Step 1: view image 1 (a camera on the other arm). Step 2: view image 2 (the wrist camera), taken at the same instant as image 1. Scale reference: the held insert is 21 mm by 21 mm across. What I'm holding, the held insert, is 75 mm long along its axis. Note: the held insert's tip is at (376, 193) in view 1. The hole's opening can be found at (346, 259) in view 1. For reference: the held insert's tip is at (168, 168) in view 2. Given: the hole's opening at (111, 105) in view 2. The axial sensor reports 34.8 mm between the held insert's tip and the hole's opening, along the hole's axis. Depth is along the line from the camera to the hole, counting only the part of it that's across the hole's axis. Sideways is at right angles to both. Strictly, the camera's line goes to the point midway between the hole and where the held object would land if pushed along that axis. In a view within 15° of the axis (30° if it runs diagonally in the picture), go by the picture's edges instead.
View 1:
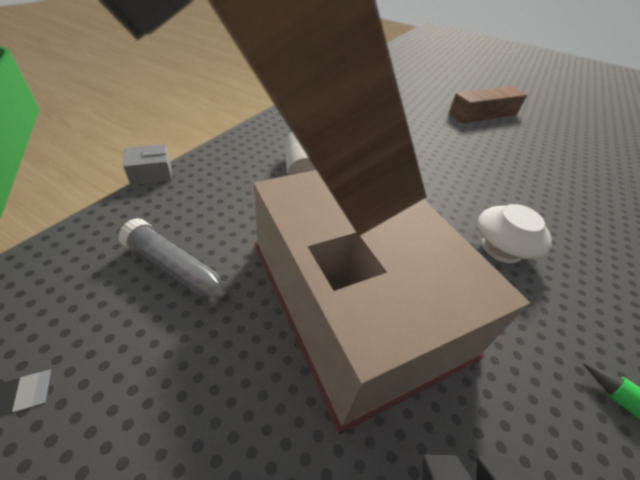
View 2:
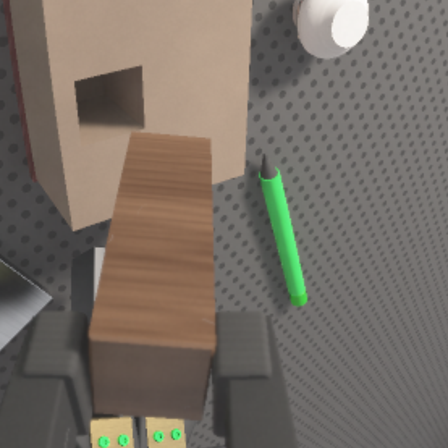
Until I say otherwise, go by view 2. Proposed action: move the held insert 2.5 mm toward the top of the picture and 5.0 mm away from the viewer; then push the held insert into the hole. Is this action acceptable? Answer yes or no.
No. That move goes the wrong way. Tilt the held insert's tail end 23° toward the top of the picture and 21° away from the viewer, pivoting on its tip. Twist it 6° anticlockwise, as seen from its tail end. Shift the held insert 2.5 mm toward the top of the picture and 5.0 mm toward the viewer. Then guide it straight in.
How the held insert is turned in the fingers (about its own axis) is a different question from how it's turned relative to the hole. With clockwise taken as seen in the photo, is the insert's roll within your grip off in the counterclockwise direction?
No
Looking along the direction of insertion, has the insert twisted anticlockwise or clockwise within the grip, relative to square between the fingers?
clockwise
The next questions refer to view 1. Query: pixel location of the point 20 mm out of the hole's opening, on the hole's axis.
(355, 219)
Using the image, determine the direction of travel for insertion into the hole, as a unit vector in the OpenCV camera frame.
[-0.08, 0.71, 0.70]
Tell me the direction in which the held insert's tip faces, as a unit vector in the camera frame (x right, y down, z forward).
[0.40, 0.49, 0.77]
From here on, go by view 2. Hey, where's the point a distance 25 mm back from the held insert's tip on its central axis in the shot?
(163, 220)
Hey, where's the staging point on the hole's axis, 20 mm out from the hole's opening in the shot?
(139, 130)
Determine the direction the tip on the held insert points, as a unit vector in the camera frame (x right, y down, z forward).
[-0.02, -0.65, 0.76]
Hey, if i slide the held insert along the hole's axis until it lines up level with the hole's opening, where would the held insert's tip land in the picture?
(115, 120)
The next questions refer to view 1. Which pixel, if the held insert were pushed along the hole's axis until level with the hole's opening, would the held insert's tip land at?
(356, 268)
